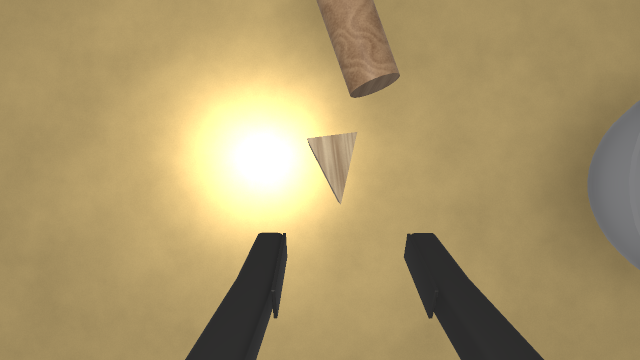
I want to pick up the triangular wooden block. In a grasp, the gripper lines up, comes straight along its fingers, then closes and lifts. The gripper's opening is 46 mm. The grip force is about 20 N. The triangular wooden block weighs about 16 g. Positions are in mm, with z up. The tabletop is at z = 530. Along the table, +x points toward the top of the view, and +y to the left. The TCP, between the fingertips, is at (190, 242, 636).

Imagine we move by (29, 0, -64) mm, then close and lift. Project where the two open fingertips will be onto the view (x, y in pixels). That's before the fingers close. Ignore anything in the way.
(299, 174) and (374, 174)

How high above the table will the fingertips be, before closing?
42 mm

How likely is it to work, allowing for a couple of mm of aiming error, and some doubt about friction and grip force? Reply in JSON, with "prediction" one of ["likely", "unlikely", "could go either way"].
{"prediction": "unlikely"}

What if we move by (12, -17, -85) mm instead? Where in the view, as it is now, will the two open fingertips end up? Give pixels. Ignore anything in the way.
(326, 200) and (393, 200)

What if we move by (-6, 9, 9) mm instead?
(259, 268) and (388, 268)

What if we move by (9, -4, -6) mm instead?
(298, 218) and (411, 219)

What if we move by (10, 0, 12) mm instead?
(282, 224) and (415, 225)

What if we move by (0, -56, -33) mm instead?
(404, 230) and (495, 230)

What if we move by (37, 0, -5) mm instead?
(288, 152) and (400, 152)

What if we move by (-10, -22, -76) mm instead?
(334, 234) and (404, 235)

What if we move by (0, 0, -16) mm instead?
(291, 237) and (394, 237)
